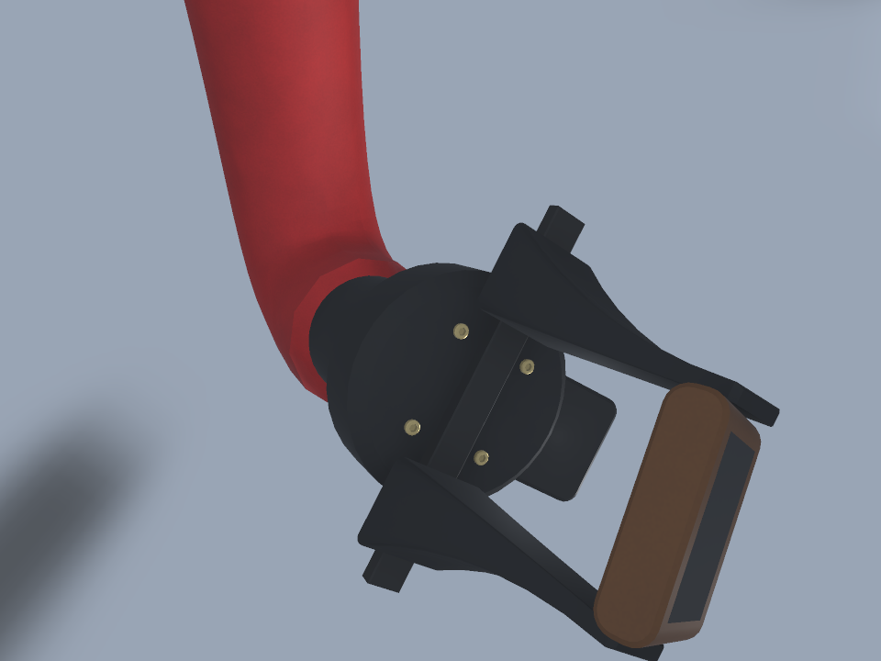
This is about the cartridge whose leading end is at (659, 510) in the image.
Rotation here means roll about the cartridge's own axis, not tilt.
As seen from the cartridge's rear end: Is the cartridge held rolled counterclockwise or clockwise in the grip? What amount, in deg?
clockwise, 8 deg
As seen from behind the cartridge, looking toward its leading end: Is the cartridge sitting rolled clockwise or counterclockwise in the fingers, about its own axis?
clockwise
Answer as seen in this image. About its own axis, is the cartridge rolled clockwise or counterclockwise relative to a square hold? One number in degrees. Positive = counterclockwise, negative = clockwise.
8
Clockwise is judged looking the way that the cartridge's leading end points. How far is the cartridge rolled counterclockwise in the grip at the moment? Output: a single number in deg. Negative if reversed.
-8
